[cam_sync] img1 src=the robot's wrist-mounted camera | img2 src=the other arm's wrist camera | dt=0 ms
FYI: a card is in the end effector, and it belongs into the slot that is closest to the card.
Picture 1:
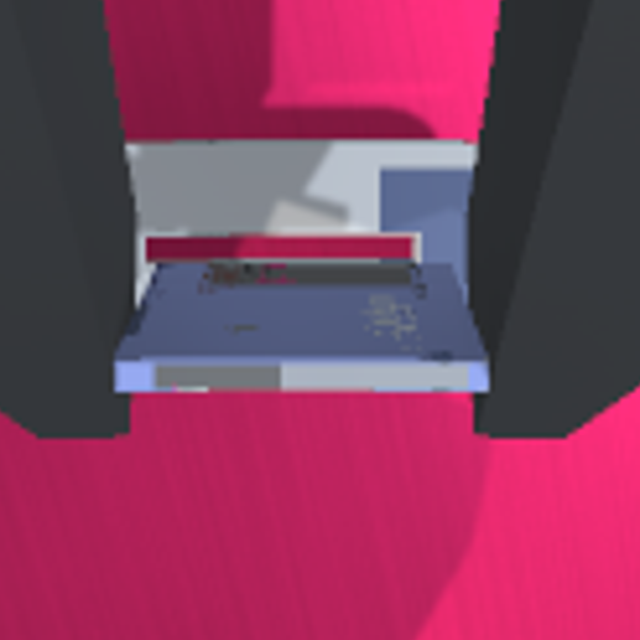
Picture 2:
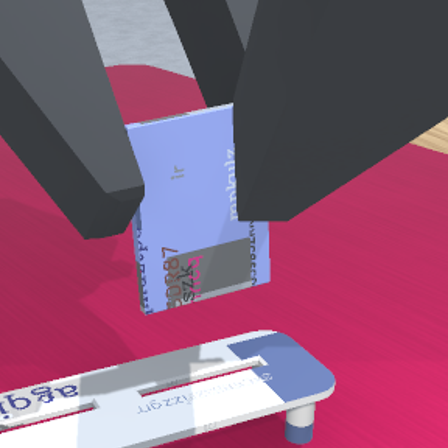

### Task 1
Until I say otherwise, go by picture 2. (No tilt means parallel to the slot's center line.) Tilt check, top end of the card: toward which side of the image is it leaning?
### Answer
Left
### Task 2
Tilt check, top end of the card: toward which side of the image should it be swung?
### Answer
Right
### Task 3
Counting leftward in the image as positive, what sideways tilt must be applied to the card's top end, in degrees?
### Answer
-4°
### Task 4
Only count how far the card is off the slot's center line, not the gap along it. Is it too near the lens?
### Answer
No
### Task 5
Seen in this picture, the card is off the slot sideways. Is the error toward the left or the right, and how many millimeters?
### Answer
Toward the right, 1 mm
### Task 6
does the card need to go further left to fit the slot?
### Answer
yes
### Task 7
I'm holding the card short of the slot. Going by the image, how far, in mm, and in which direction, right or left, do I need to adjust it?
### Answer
1 mm, left
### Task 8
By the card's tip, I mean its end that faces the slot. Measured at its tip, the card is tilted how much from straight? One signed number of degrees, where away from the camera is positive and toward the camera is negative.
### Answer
-3°
